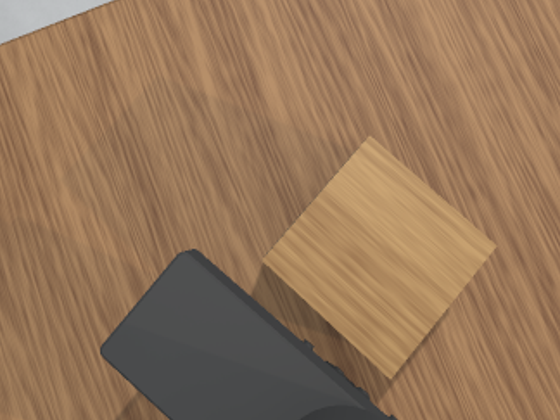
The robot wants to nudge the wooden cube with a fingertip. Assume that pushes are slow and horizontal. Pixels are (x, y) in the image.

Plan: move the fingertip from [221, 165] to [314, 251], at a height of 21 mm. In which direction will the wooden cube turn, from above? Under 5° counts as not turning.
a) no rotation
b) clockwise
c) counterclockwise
c
